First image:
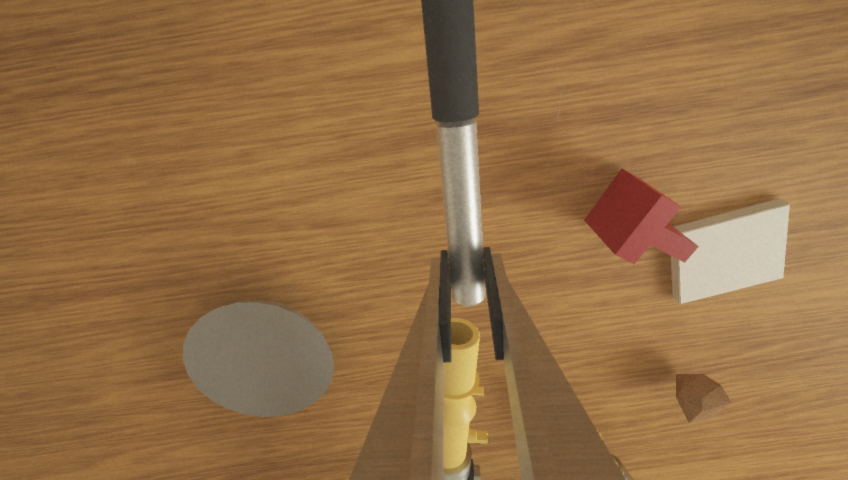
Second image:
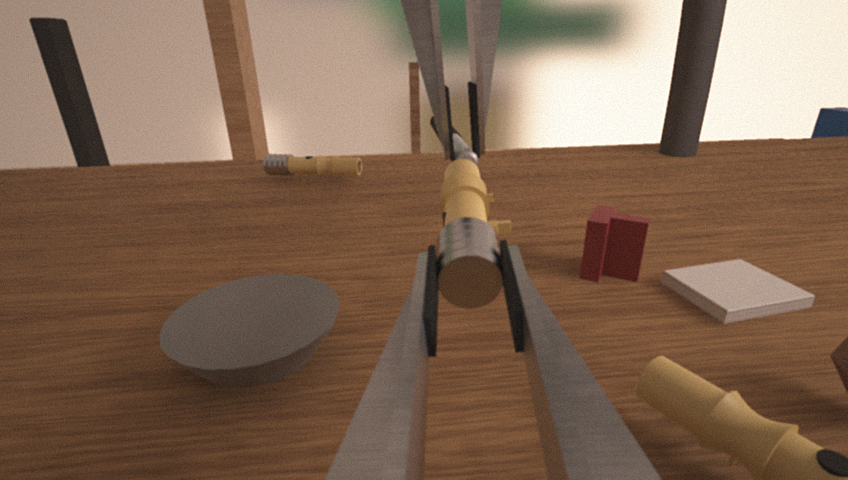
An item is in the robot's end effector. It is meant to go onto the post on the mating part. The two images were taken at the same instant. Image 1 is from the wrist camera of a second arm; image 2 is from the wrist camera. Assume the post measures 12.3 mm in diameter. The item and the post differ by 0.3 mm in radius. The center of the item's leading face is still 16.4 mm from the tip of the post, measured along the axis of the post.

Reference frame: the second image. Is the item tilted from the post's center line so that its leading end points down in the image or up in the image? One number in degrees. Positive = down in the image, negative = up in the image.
-6
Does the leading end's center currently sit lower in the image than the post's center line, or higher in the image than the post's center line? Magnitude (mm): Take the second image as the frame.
2.8 mm lower
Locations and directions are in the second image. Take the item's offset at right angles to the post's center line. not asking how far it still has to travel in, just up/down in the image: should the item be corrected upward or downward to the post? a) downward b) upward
b
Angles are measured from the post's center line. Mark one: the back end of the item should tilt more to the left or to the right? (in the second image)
right
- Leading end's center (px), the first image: (456, 332)
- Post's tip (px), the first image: (468, 299)
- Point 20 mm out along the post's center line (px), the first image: (472, 343)
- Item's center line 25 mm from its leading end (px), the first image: (452, 378)
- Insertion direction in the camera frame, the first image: [-0.10, -0.90, -0.42]
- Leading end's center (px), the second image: (462, 175)
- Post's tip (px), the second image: (467, 163)
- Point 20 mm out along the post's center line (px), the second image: (473, 171)
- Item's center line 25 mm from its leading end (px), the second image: (463, 193)
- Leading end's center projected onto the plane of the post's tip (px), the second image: (457, 168)
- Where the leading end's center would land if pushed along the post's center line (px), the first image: (453, 297)
